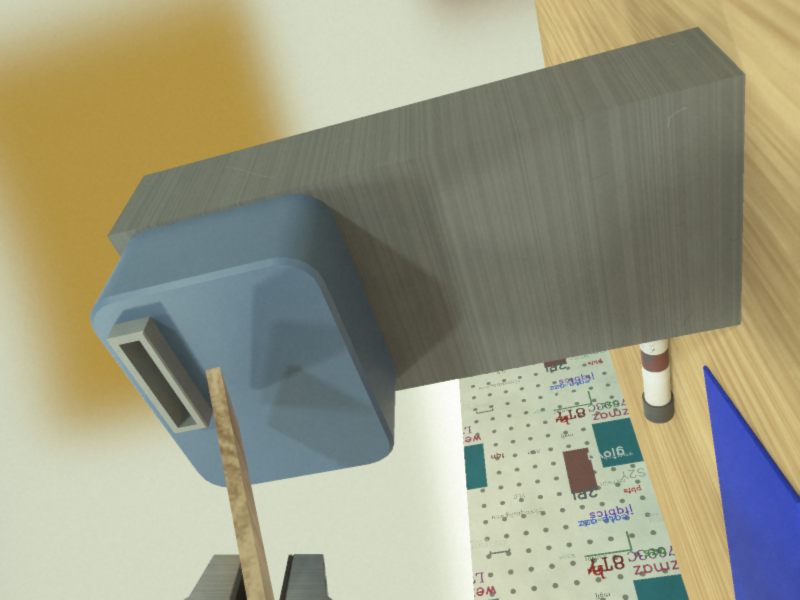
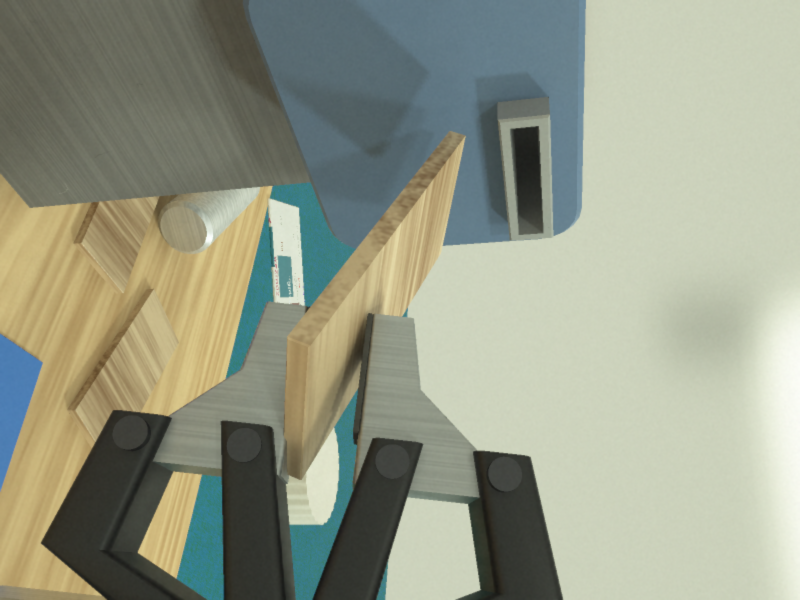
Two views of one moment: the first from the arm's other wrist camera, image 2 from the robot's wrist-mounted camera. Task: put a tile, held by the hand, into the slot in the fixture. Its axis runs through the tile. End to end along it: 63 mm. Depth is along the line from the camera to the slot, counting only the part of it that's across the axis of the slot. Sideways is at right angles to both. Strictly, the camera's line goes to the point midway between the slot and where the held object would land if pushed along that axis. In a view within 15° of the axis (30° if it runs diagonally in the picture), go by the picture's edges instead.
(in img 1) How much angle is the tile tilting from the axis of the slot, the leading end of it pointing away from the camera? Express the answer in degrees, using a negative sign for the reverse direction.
-5
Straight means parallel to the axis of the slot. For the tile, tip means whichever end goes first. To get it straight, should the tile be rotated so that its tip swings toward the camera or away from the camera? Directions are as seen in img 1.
Away from the camera
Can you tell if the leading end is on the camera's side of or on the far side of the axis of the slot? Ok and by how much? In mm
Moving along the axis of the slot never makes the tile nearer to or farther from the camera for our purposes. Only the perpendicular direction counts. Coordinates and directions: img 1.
Camera's side, 7 mm
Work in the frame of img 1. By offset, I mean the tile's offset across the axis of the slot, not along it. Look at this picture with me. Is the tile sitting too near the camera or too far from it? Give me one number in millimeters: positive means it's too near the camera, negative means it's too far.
+7 mm
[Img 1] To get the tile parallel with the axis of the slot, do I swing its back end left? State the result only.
Yes
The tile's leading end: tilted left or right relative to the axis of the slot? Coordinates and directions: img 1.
Left
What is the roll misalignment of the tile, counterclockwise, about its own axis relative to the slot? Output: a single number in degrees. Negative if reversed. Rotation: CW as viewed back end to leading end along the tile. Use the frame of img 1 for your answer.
-15
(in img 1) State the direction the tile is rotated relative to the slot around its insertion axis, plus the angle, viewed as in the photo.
clockwise, 15°
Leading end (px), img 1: [223, 399]
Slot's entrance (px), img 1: [159, 386]
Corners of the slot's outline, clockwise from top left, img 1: [118, 344], [139, 340], [197, 424], [178, 428]
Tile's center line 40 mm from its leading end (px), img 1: [255, 563]
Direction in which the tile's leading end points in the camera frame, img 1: [-0.31, -0.75, 0.58]
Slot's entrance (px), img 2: [528, 185]
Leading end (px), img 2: [445, 195]
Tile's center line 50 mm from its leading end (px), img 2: [337, 352]
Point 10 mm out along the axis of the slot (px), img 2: [529, 221]
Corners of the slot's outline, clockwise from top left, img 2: [509, 128], [539, 125], [543, 233], [518, 235]
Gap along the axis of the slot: 5 mm
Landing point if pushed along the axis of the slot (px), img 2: [446, 178]
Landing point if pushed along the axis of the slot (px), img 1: [227, 384]
